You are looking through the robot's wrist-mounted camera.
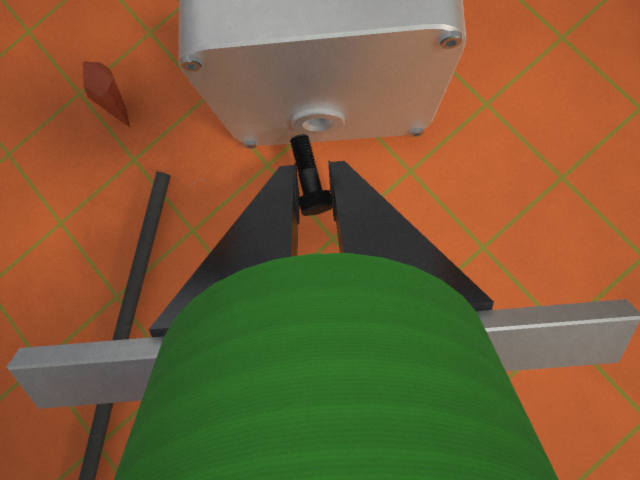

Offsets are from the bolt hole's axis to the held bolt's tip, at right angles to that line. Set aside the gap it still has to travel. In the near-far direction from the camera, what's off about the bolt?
It's too far from the camera.

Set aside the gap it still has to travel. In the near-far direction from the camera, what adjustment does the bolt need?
Move it nearer the camera.

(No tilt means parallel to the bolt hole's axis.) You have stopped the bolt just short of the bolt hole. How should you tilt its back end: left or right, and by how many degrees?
Left, 11°

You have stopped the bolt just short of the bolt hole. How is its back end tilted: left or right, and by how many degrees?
Right, 11°

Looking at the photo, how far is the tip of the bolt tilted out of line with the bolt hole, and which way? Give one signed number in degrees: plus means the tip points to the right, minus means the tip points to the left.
-11°

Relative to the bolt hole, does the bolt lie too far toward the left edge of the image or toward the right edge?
It lies too far toward the left edge.

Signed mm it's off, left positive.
7.6 mm
